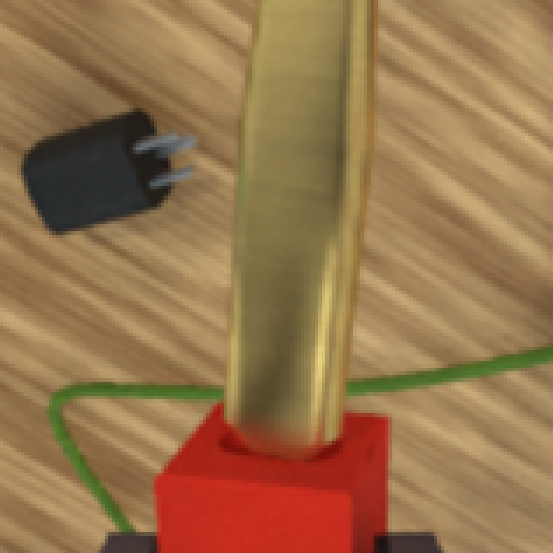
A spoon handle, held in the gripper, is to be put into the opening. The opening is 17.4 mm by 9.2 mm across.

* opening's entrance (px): (280, 443)
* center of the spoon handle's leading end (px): (280, 447)
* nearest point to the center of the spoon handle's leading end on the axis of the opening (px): (280, 431)
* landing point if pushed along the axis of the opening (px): (280, 460)
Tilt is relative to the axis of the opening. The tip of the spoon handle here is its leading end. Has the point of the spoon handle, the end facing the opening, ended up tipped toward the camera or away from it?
Away from it
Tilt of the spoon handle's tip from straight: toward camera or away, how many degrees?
Away, 7°
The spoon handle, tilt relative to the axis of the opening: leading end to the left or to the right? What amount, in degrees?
5° left
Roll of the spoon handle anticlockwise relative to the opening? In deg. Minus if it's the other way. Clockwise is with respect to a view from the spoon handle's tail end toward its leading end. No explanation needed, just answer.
-1
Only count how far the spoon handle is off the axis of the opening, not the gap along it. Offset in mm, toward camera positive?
5.1 mm
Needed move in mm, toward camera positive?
-5.1 mm
